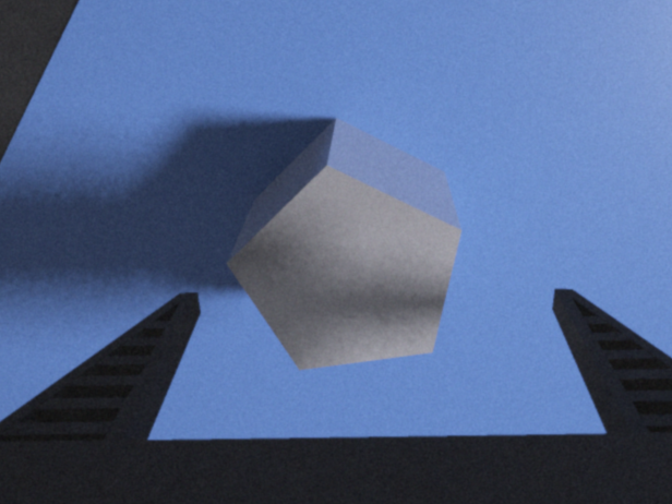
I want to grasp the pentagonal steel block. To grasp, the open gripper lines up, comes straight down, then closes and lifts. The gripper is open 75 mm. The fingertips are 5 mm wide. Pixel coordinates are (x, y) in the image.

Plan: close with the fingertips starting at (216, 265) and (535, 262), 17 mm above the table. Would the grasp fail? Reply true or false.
false
